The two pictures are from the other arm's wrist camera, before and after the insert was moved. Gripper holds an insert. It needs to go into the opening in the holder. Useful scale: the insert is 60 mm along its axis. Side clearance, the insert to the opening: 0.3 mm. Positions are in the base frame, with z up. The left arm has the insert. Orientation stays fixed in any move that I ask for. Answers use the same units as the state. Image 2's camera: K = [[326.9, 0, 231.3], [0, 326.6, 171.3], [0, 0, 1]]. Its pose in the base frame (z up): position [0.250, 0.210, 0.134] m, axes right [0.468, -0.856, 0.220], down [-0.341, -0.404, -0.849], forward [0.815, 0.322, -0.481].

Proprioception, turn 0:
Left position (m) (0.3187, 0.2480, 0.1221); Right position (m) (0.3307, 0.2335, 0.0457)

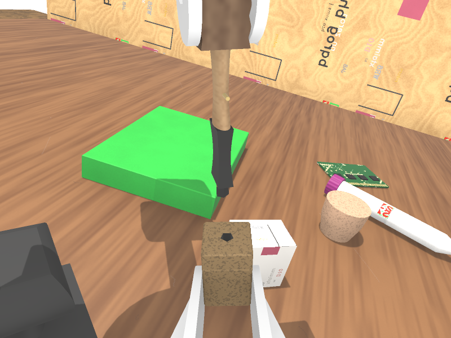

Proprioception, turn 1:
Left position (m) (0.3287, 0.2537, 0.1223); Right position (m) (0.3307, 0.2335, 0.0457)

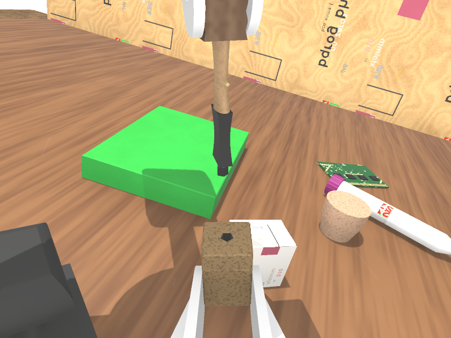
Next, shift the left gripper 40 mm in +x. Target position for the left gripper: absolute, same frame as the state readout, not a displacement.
(0.3687, 0.2537, 0.1223)

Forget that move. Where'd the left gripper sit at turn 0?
(0.3187, 0.2480, 0.1221)
